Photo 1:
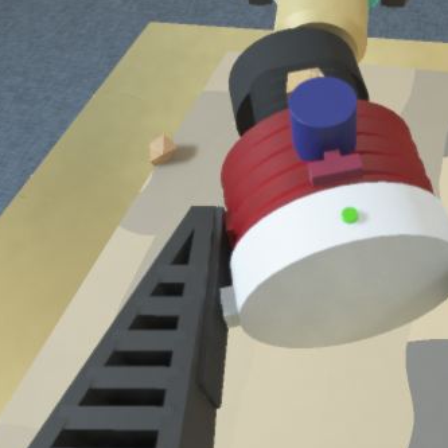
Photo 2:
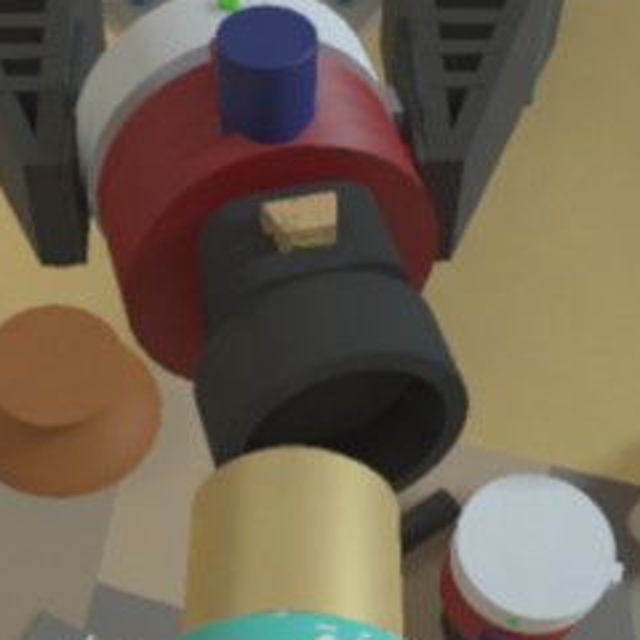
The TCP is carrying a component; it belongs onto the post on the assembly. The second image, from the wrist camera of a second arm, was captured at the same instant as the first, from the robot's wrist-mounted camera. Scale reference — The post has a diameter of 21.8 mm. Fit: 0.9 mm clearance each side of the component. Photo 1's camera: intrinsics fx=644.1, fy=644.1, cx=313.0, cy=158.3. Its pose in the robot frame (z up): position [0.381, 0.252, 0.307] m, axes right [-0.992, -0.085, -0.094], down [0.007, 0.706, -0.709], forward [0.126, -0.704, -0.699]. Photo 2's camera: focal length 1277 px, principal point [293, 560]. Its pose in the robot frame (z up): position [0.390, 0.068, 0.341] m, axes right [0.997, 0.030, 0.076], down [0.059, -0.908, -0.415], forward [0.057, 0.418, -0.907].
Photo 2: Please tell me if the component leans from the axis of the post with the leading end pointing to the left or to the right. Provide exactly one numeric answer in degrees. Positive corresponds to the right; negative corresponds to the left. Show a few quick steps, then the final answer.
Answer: Leading end at [344, 443]
50 mm back along its center line: [235, 149]
If it were straight, that would be at [342, 151]
The difference has a component of 106.8 px to the left
At about 7.61 px/mm, that's 106.8 / 7.61 = 14.0 mm
Its rear end leans asin(14.0 / 50) = 16° that way, so its leading end points to the right
Final answer: 16

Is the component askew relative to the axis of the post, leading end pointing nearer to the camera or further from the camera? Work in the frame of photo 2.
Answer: further

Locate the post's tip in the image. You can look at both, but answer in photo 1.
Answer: [319, 51]

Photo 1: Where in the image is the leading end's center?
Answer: [293, 77]

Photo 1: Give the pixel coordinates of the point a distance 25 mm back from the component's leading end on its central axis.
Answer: [317, 164]

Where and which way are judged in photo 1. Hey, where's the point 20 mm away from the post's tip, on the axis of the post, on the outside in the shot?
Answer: [313, 118]

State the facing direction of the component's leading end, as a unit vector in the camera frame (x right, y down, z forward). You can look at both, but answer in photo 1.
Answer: [-0.22, -0.77, 0.60]

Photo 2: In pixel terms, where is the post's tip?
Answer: [294, 500]

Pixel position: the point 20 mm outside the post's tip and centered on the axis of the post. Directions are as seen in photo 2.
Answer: [297, 362]

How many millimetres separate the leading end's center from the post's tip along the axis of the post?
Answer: 8.1 mm

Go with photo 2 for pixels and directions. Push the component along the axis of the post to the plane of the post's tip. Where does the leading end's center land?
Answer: [345, 501]

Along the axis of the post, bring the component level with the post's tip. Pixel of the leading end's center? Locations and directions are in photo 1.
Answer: [296, 50]
